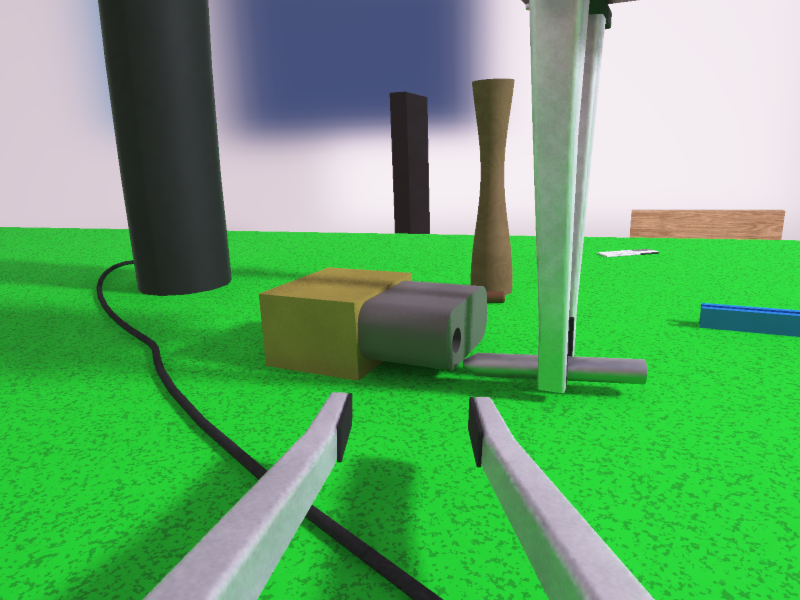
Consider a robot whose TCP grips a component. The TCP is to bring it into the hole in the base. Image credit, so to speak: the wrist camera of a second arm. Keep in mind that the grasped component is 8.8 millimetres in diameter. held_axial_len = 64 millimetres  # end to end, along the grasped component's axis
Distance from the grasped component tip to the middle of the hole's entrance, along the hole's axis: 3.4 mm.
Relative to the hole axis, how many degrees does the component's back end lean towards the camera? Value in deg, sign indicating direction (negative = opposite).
-11.7
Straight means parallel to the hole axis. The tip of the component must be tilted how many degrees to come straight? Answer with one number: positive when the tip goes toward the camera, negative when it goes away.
-11.7°
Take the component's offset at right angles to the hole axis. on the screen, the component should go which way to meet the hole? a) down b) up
b
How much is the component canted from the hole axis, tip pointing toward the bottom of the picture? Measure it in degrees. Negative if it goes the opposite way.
+4.9
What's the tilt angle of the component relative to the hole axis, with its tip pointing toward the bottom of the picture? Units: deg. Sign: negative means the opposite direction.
+4.9
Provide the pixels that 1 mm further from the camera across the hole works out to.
0.8
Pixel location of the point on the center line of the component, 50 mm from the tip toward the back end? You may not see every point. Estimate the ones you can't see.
(603, 370)
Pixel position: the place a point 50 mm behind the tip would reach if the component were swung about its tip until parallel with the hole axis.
(603, 382)
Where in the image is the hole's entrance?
(456, 340)
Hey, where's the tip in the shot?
(463, 363)
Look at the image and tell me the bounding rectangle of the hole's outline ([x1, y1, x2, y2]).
[452, 327, 461, 353]
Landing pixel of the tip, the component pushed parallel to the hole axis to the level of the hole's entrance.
(454, 362)
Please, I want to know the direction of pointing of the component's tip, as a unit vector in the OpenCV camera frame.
[-0.98, -0.02, 0.22]
